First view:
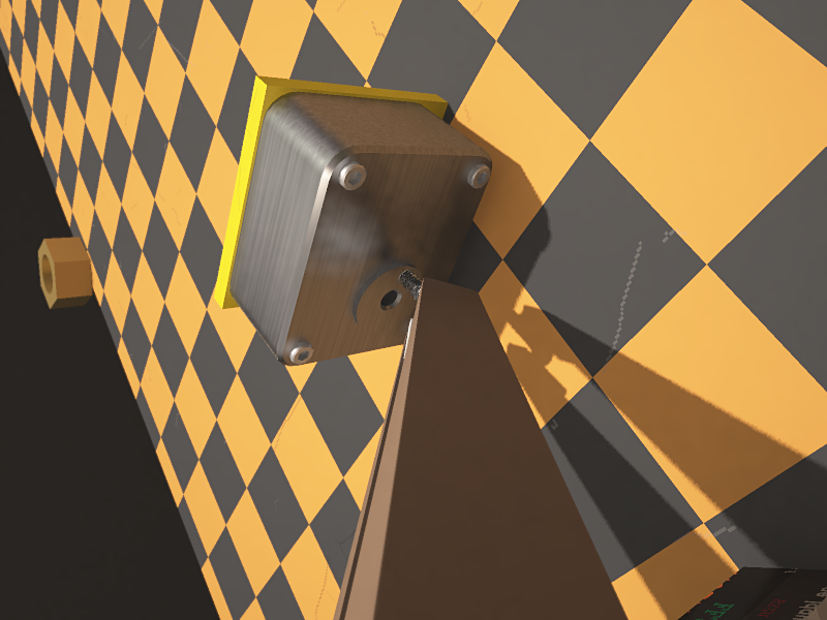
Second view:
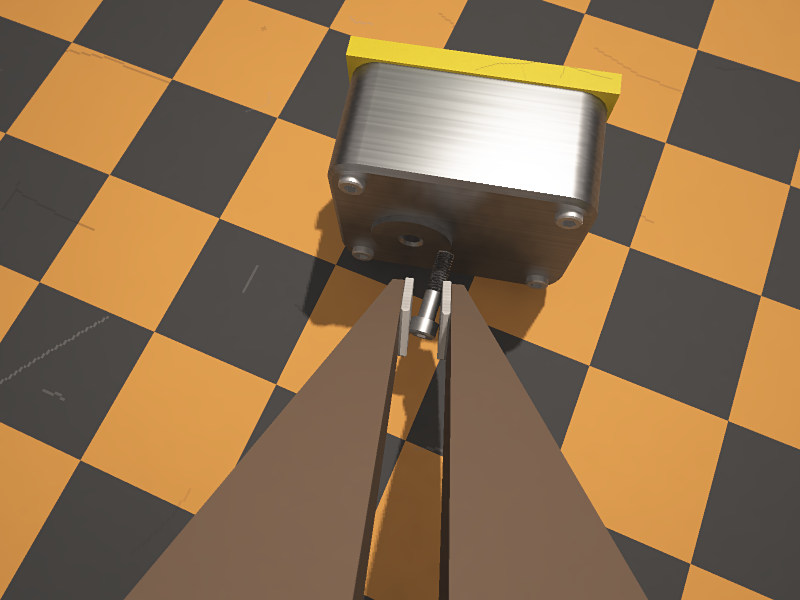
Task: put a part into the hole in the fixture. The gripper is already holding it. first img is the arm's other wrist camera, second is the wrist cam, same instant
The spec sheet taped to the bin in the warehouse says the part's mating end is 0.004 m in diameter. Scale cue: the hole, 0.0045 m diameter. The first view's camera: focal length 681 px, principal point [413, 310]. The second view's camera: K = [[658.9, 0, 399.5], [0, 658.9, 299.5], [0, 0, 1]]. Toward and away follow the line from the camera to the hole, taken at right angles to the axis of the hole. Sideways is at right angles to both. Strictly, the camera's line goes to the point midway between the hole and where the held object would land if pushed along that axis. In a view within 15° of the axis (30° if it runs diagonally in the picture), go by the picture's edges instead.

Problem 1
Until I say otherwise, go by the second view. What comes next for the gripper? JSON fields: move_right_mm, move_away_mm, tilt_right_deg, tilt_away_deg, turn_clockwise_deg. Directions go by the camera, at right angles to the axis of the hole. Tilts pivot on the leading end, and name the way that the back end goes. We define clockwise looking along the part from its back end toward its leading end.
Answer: {"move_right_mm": -8.4, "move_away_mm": 1.0, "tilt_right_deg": 7, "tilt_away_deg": -6, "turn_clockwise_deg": 0}
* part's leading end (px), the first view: [404, 275]
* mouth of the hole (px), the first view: [391, 300]
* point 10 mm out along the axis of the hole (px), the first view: [416, 326]
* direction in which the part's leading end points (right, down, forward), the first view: [-0.60, -0.67, 0.44]
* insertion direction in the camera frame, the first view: [-0.57, -0.59, 0.57]
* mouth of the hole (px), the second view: [410, 240]
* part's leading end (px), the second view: [446, 253]
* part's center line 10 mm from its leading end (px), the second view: [433, 295]
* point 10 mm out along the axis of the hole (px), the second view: [402, 281]
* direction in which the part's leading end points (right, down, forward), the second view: [0.30, -0.93, 0.22]
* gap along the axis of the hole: 0.21 cm
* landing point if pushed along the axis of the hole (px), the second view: [447, 245]
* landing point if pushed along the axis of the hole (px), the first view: [399, 269]
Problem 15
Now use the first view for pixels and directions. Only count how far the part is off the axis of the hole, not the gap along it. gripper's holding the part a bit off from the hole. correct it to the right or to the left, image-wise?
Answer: to the left
